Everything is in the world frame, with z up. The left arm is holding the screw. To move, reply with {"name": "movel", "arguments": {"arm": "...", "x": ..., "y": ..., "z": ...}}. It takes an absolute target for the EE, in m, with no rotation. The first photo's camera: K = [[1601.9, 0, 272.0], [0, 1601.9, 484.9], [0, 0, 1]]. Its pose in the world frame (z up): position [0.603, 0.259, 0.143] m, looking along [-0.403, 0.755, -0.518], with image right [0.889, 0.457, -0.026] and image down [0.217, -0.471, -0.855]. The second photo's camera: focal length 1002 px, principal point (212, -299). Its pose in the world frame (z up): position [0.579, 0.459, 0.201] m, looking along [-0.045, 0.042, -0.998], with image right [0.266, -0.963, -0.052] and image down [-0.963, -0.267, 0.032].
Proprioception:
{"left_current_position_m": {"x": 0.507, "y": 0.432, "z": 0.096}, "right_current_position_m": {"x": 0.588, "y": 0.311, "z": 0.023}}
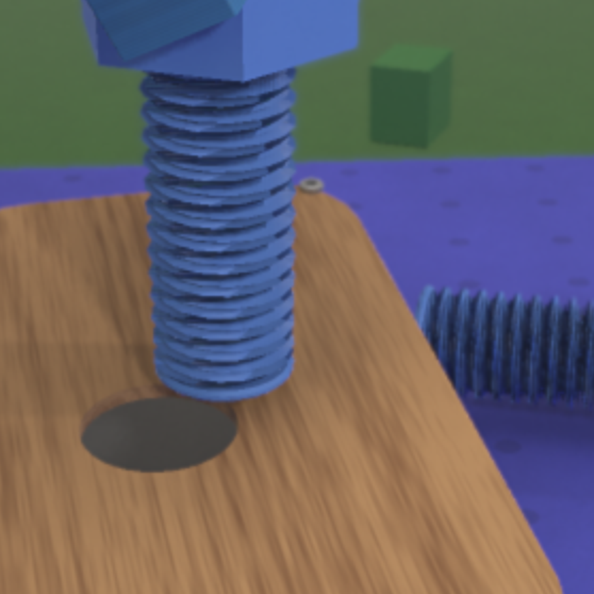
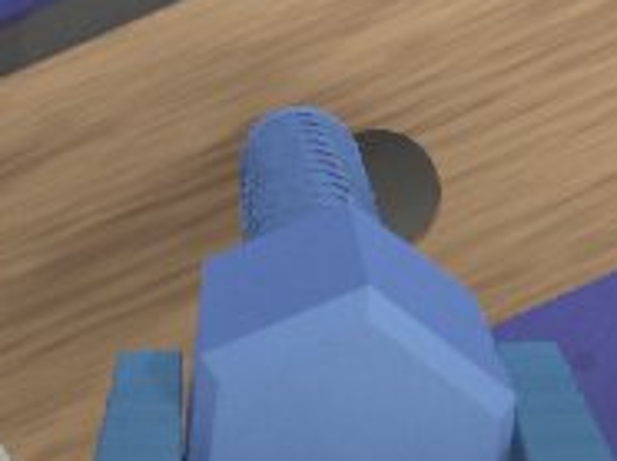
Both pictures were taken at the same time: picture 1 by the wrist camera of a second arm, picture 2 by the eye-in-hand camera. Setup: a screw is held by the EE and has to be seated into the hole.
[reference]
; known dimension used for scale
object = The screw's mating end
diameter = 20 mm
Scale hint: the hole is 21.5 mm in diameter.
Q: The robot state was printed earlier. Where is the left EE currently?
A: {"x": 0.507, "y": 0.432, "z": 0.096}

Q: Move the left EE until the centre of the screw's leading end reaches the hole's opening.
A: {"name": "movel", "arguments": {"arm": "left", "x": 0.504, "y": 0.418, "z": 0.093}}

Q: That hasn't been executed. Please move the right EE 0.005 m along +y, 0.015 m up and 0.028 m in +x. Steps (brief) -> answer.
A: Now at {"x": 0.588, "y": 0.311, "z": 0.023}
Move by {"x": 0.028, "y": 0.005, "z": 0.015}
x: 0.588 + 0.028 = 0.616
y: 0.311 + 0.005 = 0.316
z: 0.023 + 0.015 = 0.038
Answer: {"name": "movel", "arguments": {"arm": "right", "x": 0.616, "y": 0.316, "z": 0.038}}
